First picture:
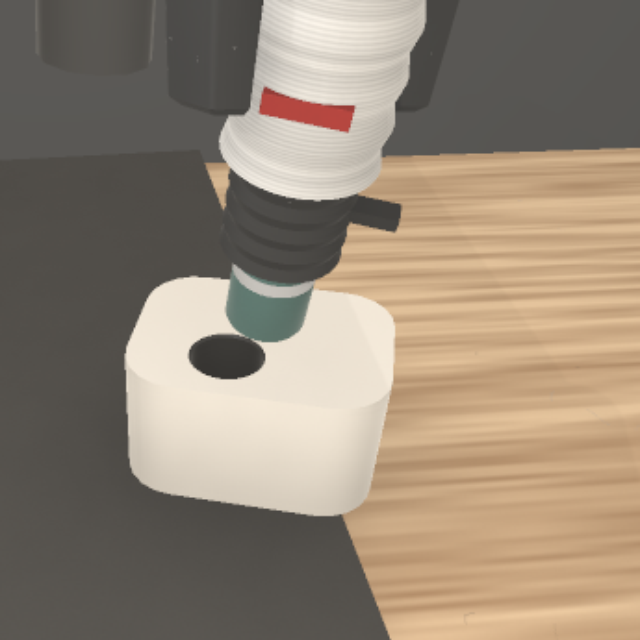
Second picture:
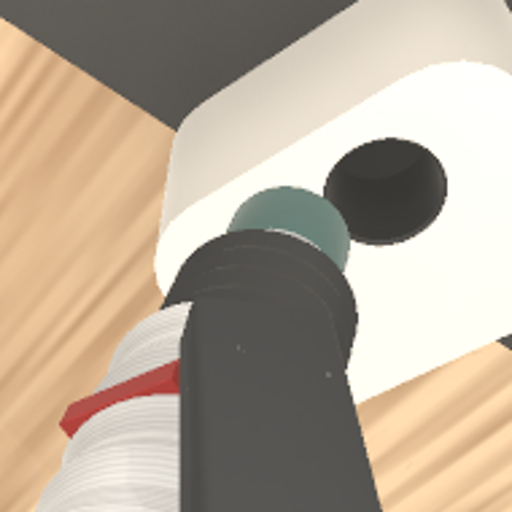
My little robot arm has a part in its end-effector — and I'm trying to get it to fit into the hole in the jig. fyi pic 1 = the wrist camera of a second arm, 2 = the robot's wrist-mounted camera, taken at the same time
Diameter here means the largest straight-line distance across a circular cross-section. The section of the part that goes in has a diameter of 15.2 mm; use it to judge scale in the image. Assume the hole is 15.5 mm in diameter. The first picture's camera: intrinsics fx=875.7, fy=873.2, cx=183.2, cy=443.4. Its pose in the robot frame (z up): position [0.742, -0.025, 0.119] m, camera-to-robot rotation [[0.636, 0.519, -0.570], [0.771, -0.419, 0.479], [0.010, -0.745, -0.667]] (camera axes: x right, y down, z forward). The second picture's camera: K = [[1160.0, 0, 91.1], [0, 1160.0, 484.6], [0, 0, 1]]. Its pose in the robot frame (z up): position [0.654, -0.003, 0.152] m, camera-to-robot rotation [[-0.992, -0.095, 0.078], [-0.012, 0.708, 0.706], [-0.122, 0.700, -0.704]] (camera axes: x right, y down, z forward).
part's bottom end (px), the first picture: [264, 315]
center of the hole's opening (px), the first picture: [226, 355]
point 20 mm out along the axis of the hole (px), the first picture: [231, 275]
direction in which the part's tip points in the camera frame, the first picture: [-0.09, 0.62, 0.78]
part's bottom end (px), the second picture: [289, 240]
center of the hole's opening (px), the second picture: [384, 193]
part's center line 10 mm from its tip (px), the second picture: [274, 280]
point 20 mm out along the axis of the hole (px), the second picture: [393, 277]
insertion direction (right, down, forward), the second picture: [0.12, -0.70, 0.70]
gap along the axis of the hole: 19 mm
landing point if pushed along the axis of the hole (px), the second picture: [289, 164]
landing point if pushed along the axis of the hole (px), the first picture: [257, 391]
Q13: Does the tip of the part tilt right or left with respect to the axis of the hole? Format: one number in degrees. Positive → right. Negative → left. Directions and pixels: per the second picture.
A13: 10
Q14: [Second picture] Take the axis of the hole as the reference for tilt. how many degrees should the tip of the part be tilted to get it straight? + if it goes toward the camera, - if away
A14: +5°
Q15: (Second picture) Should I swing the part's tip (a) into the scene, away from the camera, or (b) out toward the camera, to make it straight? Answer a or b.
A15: b
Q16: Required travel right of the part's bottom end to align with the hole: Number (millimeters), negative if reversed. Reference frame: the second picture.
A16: 12
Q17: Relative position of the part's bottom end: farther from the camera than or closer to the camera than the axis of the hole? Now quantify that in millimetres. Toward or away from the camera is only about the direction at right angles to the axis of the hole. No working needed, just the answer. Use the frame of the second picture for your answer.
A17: closer, 6 mm
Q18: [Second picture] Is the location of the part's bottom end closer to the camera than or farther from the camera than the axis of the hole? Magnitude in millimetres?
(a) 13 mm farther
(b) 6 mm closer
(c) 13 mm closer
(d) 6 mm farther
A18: b
